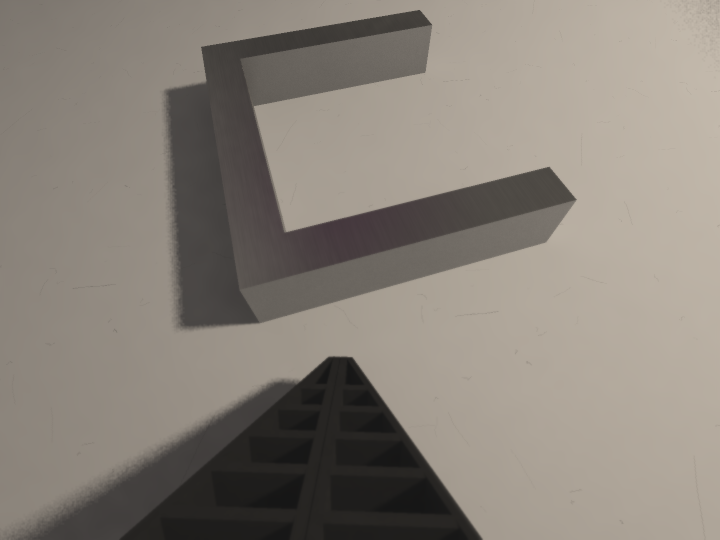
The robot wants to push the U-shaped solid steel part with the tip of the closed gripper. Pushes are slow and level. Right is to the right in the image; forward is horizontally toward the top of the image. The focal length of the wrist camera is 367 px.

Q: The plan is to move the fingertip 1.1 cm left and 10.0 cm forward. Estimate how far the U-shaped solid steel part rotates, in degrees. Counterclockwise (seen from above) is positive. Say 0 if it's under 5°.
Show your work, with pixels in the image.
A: The push goes from [340, 372] to [323, 169].
In the image, it goes mostly up.
The center of mass is at [322, 142].
The push's line passes through the center of mass.
Pushing up, through the center of mass, slides it with almost no turn.
Answer: 0

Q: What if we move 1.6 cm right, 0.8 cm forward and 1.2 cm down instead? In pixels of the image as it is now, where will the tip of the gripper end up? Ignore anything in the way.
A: [385, 360]

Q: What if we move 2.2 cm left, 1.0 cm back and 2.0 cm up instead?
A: [260, 386]

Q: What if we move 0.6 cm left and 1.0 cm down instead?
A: [326, 380]

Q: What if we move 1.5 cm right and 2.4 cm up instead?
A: [386, 349]

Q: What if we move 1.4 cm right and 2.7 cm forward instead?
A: [377, 301]
